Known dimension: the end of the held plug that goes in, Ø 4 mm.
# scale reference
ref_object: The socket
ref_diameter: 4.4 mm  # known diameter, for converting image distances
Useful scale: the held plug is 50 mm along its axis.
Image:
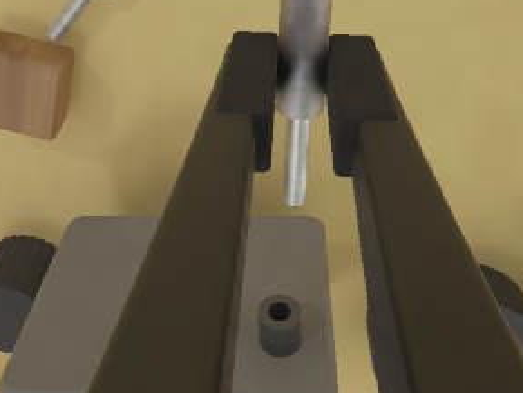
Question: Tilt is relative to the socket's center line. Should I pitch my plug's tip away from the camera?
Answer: Yes.
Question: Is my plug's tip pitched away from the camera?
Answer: No.
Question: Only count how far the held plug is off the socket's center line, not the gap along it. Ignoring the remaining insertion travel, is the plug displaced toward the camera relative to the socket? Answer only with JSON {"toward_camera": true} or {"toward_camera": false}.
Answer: {"toward_camera": false}
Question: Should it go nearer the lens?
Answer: Yes
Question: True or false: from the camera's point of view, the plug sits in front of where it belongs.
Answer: False
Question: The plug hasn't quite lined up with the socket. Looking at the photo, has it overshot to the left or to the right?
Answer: It has overshot to the right.
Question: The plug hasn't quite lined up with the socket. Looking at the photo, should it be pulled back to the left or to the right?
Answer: It should be pulled back to the left.
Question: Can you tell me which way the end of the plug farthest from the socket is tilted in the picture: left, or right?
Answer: Right
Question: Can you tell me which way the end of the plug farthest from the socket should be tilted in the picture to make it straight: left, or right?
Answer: Left
